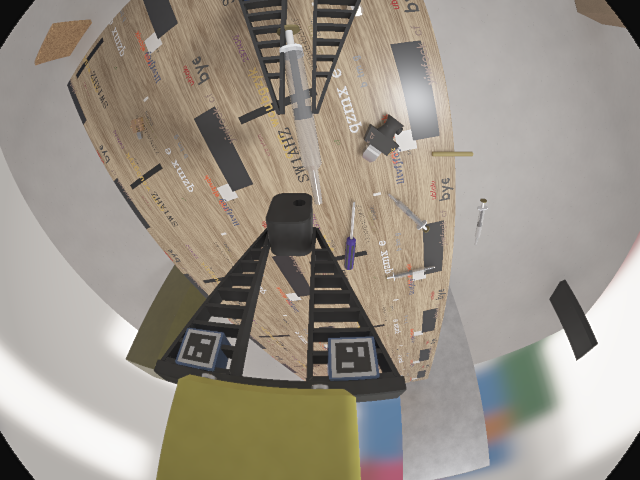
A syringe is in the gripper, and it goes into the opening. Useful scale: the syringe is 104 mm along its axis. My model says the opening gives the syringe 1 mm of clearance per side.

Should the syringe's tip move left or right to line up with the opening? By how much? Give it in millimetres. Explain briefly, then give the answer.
Tip at x=318, y=203, opening at x=299, y=202
Gap along the axis ≈ 1.1 mm
Pushed straight in, it lands at x=318, y=205
Its miss has a component of 19.2 px right
Scale that way ≈ 1.73 px/mm
Offset = 19.2 / 1.73 = 11.1 mm
Answer: left, 11.1 mm
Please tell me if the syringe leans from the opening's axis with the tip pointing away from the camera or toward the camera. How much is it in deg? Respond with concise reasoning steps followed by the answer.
If it were straight, the syringe would be seen about 60° from end-on
It's seen about 74° from end-on
Its back end leans 74 - 60 = 14° away from the camera, so its tip points toward the camera
Answer: toward, 14 degrees
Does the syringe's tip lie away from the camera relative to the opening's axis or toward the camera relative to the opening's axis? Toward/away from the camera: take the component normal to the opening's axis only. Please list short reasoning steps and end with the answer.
Tip at x=318, y=203, opening at x=299, y=202
Gap along the axis ≈ 1.1 mm
Pushed straight in, it lands at x=318, y=205
Its miss has a component of 2.9 px toward the camera
Scale that way ≈ 0.87 px/mm
Offset = 2.9 / 0.87 = 3.3 mm
Answer: toward
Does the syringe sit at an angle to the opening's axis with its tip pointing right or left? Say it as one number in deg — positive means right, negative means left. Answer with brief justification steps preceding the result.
Tip at x=318, y=203
50 mm back along its center line: x=303, y=115
If it were straight, that would be at x=318, y=114
The difference has a component of 14.5 px left
At about 2.0 px/mm, that's 14.5 / 2.0 = 7.2 mm
Its back end leans asin(7.2 / 50) = 8° that way, so its tip points right
Answer: 8
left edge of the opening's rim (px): x=292, y=203
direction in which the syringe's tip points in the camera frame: [0.16, 0.90, 0.41]
